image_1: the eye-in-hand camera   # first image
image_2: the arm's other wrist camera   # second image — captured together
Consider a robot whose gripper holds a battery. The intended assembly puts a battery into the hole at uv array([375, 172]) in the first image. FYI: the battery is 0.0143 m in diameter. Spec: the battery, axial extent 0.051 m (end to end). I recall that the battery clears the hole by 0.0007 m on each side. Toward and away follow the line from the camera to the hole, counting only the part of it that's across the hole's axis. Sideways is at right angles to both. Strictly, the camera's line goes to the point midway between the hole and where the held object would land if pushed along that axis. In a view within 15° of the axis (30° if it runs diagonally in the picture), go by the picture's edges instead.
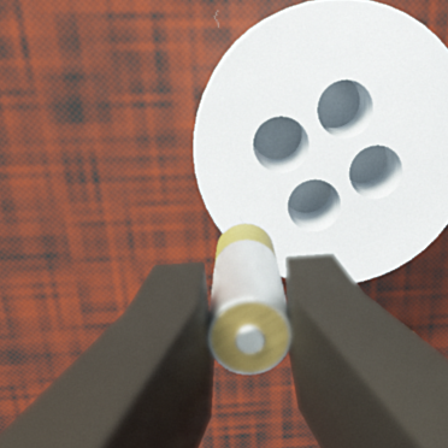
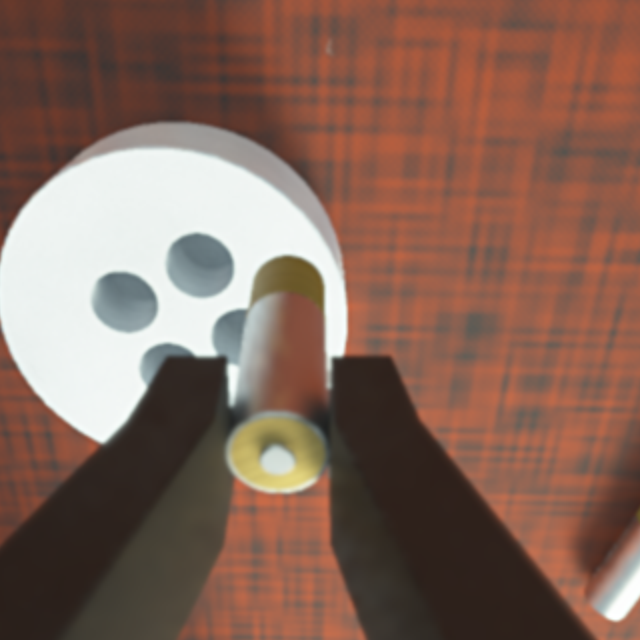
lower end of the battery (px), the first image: [245, 250]
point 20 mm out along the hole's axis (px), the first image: [394, 190]
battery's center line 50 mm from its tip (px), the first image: [250, 338]
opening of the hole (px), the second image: [124, 302]
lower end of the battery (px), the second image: [288, 287]
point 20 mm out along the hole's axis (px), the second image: [102, 343]
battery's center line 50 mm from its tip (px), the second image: [277, 455]
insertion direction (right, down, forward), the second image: [0.00, -0.51, 0.86]
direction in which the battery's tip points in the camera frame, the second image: [0.00, -0.57, 0.82]
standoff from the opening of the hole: 21 mm
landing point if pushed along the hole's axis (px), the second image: [291, 248]
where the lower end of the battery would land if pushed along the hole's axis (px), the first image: [244, 223]
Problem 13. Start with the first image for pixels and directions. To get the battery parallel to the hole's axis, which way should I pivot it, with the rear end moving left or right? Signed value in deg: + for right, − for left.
-1
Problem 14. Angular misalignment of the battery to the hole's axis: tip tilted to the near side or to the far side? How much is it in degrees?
far side, 3°
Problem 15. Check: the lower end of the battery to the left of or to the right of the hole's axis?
left
